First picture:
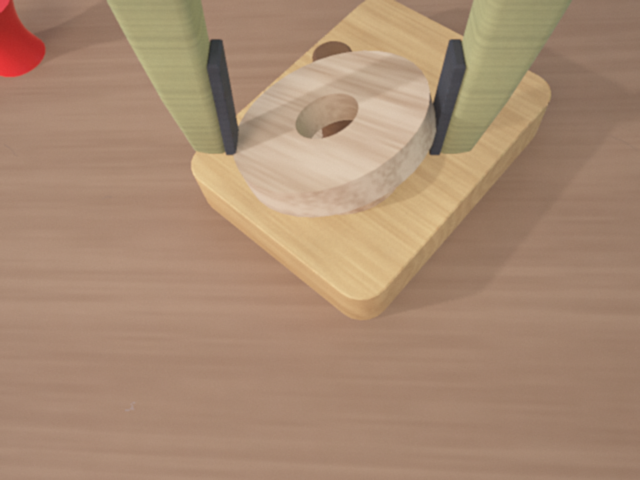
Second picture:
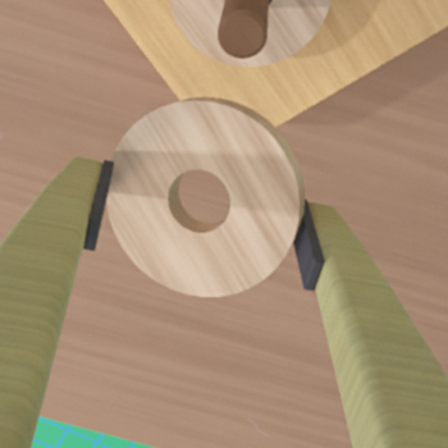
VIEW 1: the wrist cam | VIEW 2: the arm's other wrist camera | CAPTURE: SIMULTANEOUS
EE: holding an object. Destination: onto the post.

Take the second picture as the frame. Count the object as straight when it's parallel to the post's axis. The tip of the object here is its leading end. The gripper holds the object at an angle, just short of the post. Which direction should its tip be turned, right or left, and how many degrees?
Left, 13.3 degrees

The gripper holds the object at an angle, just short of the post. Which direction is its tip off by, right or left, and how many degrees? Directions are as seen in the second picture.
Right, 13.3 degrees

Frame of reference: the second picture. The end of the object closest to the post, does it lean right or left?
It leans right.

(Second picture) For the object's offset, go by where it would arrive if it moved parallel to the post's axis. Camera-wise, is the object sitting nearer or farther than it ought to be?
farther

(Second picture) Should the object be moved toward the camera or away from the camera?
toward the camera

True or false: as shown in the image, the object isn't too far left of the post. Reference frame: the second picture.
False

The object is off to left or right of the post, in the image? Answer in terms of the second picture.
Left

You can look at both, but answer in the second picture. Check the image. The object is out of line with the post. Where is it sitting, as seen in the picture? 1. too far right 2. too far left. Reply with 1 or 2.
2

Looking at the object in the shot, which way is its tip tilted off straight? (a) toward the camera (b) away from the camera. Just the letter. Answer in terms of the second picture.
b

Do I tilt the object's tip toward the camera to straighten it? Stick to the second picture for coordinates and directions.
Yes.

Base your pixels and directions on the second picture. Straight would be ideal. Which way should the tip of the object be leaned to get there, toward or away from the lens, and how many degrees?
Toward the lens, 14.1°
